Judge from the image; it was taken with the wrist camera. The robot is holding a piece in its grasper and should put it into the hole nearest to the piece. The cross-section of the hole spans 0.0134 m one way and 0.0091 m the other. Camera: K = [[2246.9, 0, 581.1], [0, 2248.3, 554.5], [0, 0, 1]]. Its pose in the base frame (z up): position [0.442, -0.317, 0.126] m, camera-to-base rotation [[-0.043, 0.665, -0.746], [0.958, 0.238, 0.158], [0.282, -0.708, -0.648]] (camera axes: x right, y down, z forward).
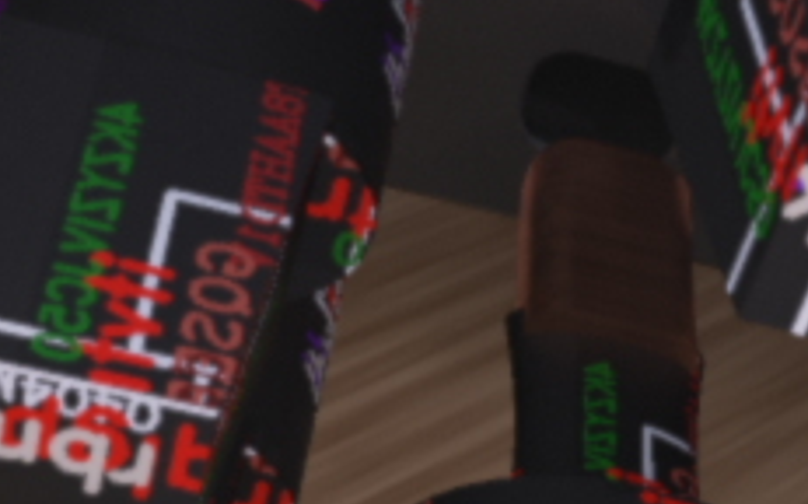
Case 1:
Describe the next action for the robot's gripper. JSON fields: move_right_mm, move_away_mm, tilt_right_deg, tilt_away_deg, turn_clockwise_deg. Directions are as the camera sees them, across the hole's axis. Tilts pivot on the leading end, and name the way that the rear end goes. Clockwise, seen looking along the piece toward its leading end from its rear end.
{"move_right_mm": 0.1, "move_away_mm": 0.0, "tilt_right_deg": 0, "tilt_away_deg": 0, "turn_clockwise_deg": 0}
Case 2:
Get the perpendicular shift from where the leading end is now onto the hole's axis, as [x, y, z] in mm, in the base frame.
[0.0, 0.1, 0.0]
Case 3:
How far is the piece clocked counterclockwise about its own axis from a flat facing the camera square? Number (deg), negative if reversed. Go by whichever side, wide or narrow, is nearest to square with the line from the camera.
-17
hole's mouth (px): (603, 113)
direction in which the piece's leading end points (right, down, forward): [0.00, -0.67, 0.74]
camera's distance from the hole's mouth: 19.2 cm
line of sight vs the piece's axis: 33°
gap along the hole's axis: 10.4 mm
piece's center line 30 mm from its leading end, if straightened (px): (606, 416)
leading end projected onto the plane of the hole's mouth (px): (602, 113)
